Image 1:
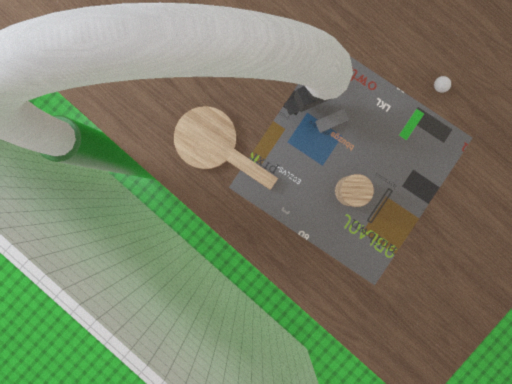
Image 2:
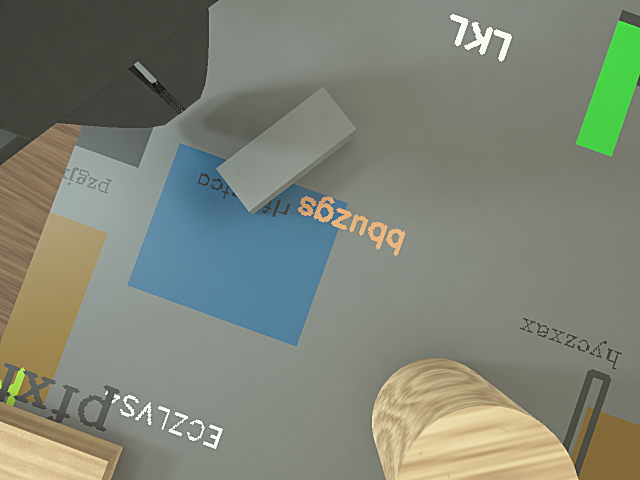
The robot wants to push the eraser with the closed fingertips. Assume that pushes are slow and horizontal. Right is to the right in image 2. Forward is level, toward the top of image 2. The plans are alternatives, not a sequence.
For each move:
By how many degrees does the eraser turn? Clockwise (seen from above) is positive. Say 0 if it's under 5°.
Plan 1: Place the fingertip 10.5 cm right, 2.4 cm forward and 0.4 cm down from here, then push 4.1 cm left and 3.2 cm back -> 0
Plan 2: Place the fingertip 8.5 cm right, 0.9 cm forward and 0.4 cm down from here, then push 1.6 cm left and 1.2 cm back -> 0
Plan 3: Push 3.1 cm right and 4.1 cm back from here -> -32
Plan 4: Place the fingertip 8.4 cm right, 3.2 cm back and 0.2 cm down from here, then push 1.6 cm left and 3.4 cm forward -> -31
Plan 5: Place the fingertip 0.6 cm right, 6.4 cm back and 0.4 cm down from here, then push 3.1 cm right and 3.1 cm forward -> 0
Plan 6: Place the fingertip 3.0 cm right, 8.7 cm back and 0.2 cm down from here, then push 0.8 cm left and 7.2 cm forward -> 55
